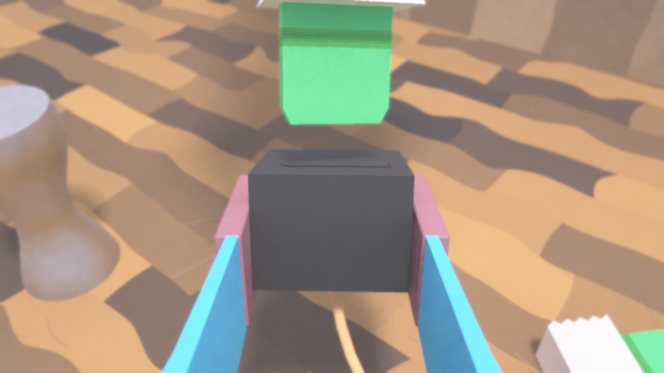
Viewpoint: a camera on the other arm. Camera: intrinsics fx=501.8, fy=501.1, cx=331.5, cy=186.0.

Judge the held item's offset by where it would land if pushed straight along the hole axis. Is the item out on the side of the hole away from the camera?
No
